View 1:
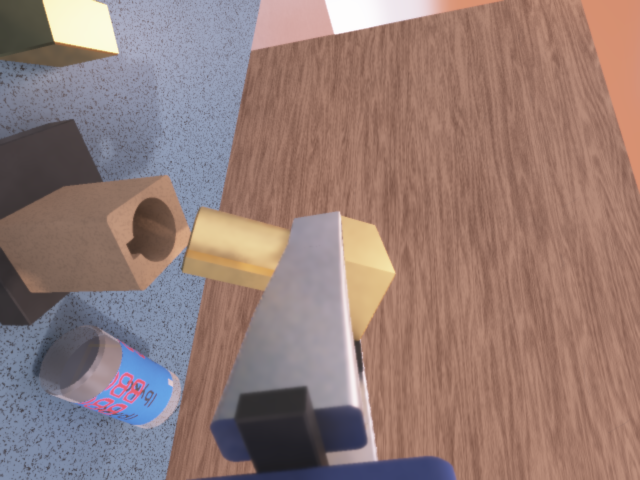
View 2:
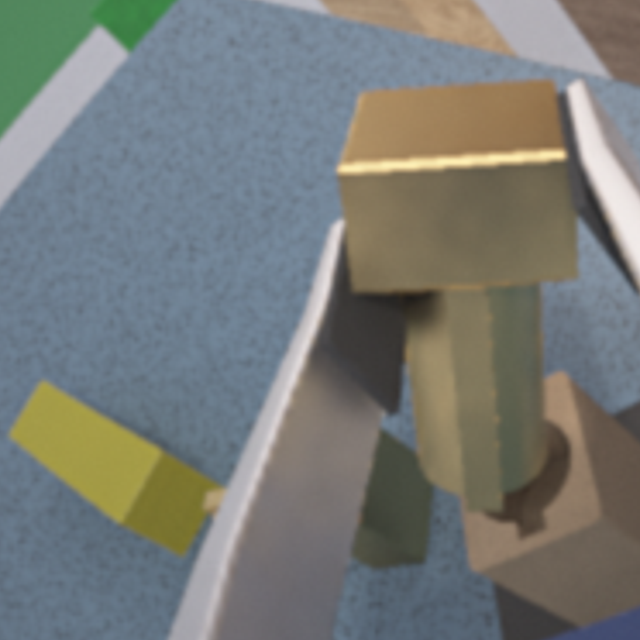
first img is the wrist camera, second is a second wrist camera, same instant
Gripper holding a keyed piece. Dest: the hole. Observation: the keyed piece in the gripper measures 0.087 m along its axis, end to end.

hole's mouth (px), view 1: (155, 229)
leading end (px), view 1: (191, 238)
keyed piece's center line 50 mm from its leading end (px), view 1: (297, 265)
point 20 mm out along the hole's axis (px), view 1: (192, 227)
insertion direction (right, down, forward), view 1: [-0.96, 0.05, 0.28]
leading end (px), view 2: (483, 456)
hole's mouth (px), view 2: (520, 469)
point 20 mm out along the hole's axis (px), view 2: (479, 438)
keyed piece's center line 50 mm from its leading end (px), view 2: (469, 279)
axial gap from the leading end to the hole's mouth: 23 mm
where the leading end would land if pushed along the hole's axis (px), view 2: (531, 491)
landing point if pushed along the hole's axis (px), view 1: (148, 241)
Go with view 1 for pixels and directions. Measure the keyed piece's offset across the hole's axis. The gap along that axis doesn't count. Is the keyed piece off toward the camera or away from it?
toward
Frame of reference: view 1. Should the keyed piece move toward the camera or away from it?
away
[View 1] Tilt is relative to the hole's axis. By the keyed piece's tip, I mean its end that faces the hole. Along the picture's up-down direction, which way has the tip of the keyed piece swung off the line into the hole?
Upward
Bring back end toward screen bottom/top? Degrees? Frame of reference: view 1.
Toward screen top, 19°
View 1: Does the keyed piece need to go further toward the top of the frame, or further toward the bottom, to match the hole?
Further toward the top
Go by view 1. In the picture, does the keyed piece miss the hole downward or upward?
It misses downward in the picture.
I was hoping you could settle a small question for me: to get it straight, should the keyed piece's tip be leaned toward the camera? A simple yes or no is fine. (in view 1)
No
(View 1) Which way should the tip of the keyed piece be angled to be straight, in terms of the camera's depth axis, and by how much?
Away from the camera, 30°
